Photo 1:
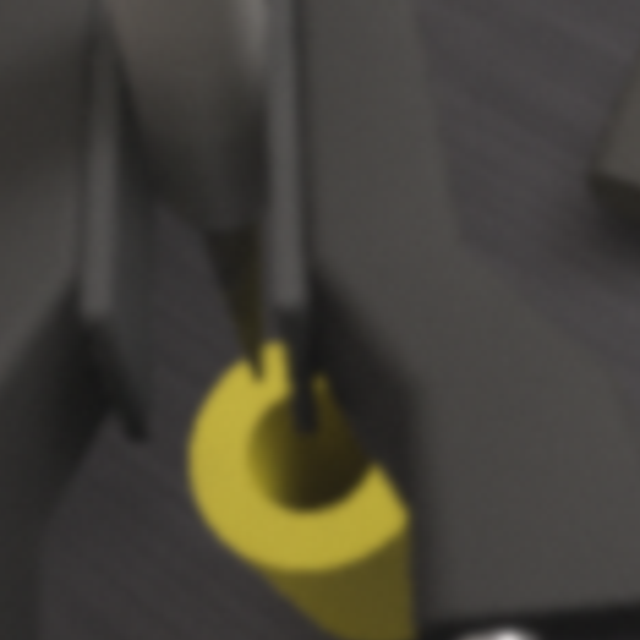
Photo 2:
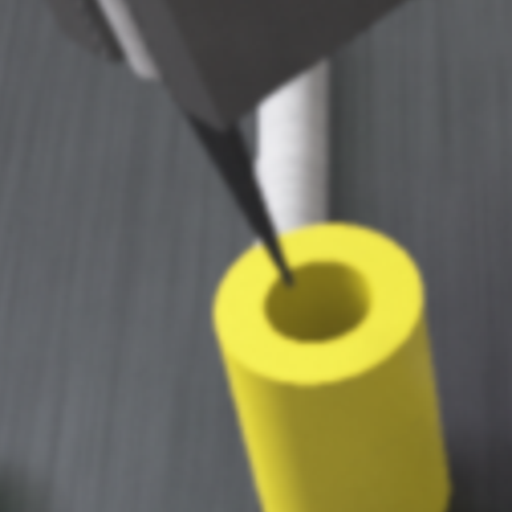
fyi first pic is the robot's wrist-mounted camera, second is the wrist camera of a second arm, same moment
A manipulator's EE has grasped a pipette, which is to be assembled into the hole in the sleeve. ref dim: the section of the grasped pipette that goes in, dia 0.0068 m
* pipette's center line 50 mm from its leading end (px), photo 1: [202, 82]

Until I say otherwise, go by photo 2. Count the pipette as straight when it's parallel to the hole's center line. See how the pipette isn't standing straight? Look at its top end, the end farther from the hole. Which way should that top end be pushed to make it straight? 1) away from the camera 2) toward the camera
2

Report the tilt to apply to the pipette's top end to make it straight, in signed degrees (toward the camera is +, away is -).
+6°
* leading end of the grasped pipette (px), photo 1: [258, 376]
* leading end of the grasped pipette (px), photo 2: [290, 283]
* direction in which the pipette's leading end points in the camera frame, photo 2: [0.28, 0.69, 0.67]
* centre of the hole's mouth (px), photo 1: [311, 449]
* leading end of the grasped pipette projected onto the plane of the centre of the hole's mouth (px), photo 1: [282, 407]
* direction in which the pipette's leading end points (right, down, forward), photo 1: [0.11, 0.68, 0.73]
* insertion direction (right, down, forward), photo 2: [0.09, 0.66, 0.74]

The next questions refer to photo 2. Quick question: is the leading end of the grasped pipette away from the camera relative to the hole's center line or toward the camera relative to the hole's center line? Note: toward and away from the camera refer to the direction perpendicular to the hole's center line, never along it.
toward

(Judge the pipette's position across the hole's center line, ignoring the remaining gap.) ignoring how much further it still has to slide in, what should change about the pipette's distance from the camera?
make it farther
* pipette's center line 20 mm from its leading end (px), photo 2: [233, 162]
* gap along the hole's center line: 9.8 mm
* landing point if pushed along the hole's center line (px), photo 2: [301, 336]
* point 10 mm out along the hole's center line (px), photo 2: [307, 247]
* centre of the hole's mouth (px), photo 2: [318, 301]

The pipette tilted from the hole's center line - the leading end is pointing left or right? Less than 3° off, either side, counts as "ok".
right

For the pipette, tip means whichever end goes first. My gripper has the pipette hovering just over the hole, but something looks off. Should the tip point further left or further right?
Further left.
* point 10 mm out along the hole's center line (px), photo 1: [288, 419]

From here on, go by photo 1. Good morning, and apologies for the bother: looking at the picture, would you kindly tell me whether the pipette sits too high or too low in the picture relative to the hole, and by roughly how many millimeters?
Too high, by 5.1 mm

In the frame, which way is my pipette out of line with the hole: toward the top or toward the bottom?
top
